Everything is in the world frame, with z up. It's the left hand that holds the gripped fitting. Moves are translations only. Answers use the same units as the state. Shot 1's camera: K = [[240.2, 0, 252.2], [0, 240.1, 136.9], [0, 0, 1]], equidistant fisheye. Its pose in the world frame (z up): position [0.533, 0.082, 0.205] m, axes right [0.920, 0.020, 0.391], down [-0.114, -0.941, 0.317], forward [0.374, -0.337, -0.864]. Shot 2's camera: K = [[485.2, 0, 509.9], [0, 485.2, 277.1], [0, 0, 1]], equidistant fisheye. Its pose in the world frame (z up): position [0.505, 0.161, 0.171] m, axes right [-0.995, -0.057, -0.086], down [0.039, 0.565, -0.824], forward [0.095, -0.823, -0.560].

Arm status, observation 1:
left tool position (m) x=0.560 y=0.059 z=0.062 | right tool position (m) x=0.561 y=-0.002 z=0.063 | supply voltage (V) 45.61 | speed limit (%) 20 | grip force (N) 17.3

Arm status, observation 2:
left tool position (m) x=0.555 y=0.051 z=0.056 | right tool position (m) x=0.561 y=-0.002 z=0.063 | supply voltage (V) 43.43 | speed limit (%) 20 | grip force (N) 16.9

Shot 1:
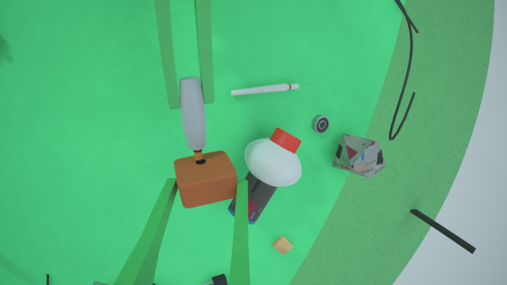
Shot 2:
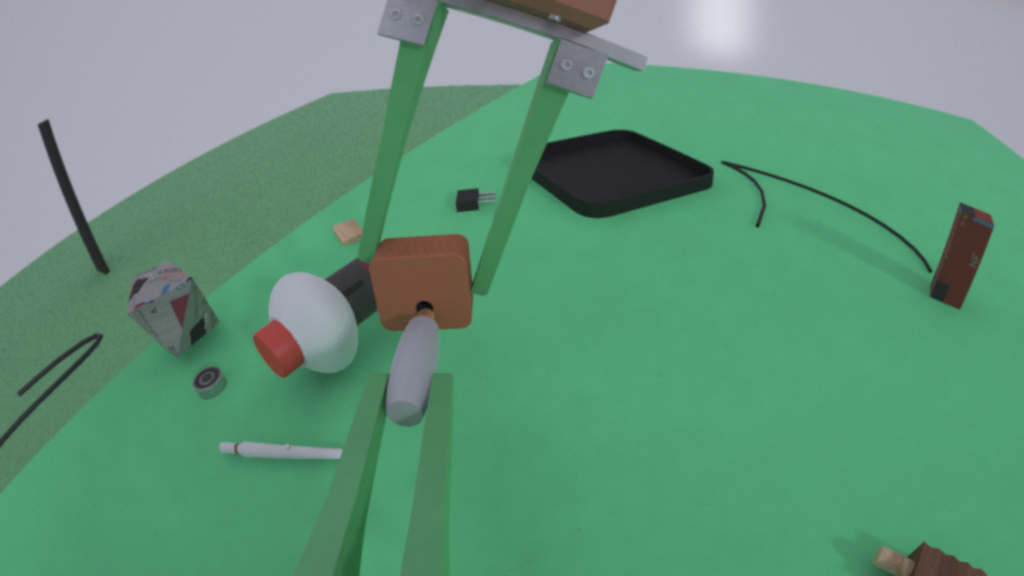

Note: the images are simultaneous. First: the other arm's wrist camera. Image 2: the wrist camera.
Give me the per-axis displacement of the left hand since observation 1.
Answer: x=-0.005 y=-0.008 z=-0.006
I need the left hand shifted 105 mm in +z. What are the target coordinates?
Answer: x=0.555 y=0.051 z=0.161
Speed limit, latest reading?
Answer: 20%
